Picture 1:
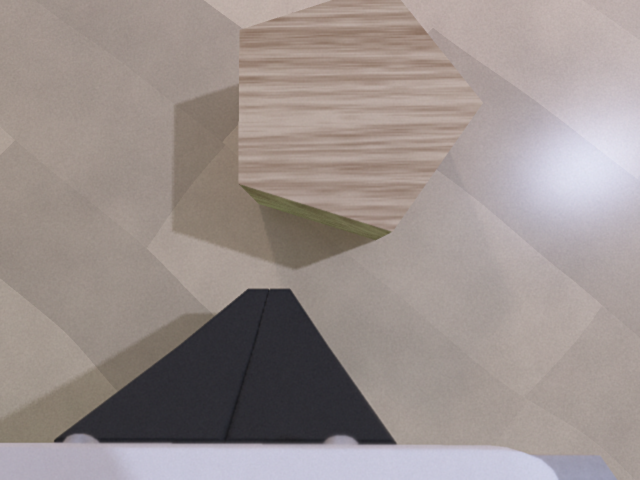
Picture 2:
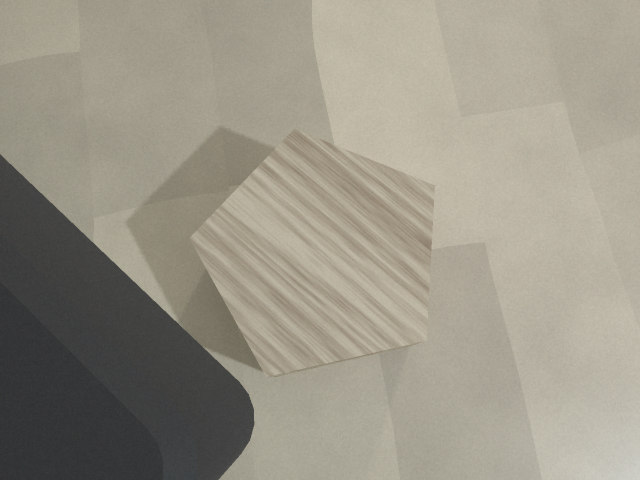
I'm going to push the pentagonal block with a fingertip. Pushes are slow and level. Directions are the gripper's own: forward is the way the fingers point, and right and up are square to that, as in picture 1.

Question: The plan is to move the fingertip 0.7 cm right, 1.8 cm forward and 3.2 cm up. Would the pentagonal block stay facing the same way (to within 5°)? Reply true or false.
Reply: false

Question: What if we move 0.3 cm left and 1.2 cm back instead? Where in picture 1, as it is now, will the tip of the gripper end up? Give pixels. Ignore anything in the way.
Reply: (251, 322)

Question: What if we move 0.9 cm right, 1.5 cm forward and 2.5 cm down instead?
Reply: (305, 332)
